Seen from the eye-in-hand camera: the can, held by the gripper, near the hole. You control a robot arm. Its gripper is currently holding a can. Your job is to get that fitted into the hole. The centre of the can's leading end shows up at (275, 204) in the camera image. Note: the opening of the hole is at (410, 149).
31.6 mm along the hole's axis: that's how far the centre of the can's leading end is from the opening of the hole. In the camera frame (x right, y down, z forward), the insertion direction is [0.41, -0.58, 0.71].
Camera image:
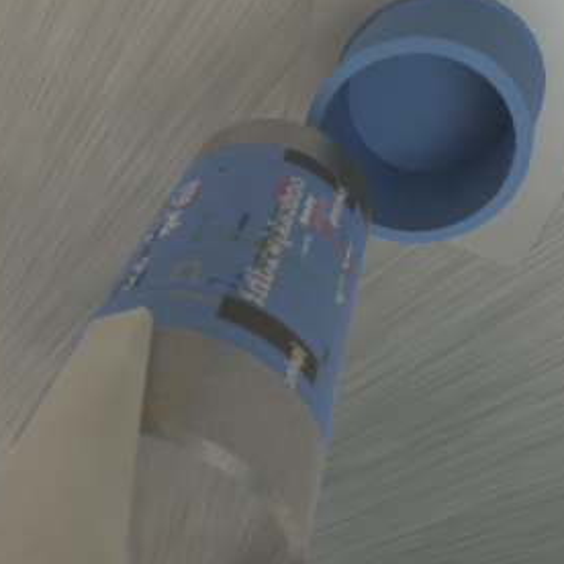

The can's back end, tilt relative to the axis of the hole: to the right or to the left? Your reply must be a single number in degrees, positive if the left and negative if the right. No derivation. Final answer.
-6
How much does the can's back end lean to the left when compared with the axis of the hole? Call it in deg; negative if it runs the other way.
-6
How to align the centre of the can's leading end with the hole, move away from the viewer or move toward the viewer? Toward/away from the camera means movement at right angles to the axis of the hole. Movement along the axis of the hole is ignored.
toward
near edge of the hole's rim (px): (462, 62)
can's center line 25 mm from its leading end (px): (256, 250)
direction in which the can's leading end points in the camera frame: [0.31, -0.61, 0.73]
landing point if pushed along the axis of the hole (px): (304, 160)
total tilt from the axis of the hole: 6°
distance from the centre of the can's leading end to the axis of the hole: 34.4 mm
